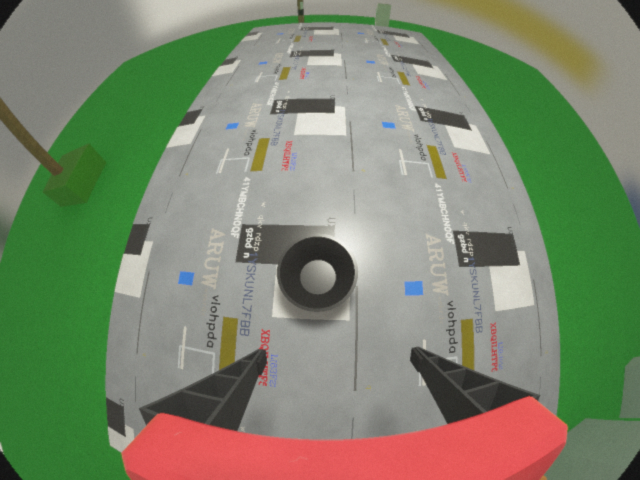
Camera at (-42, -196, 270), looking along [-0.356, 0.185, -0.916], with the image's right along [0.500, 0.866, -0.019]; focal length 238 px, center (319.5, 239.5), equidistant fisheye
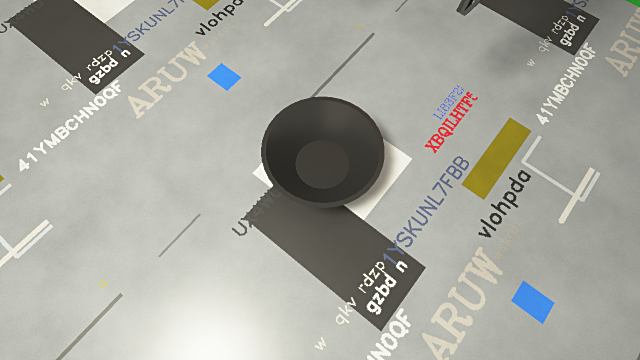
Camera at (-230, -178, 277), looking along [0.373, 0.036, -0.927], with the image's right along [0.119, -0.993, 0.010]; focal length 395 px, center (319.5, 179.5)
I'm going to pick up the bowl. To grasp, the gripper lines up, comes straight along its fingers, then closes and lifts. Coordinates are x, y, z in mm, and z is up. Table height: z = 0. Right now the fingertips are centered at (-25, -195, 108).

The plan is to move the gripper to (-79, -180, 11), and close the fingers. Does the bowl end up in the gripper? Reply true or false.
false
